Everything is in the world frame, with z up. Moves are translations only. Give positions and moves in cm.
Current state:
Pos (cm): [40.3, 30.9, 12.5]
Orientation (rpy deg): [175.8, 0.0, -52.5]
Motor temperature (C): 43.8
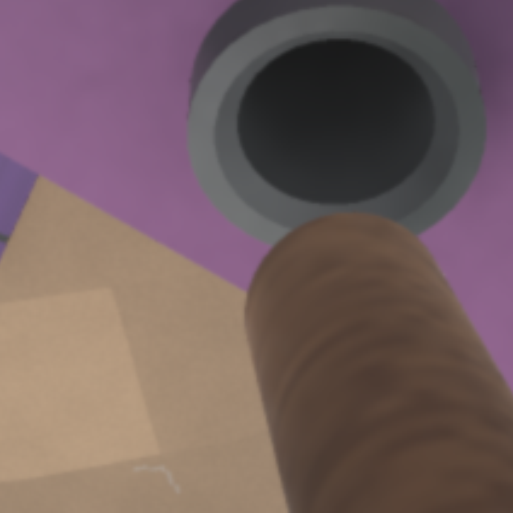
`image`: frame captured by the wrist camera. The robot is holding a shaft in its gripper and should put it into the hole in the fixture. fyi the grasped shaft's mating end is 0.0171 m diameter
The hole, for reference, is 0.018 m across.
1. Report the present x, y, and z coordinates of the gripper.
[40.3, 30.9, 12.5]
